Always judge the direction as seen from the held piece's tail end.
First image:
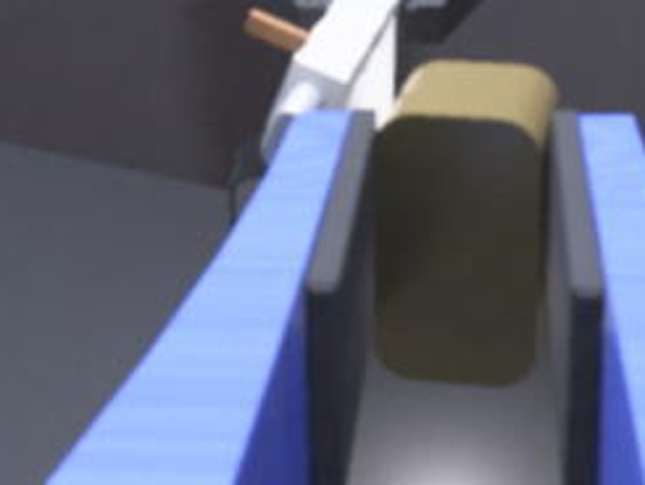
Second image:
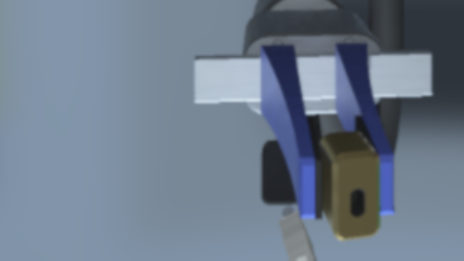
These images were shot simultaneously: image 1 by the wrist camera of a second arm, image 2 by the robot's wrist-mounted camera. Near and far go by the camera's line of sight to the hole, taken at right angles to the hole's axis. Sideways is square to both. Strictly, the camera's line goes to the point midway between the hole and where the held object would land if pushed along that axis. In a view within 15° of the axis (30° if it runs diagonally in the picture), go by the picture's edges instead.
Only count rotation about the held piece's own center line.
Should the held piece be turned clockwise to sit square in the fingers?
yes
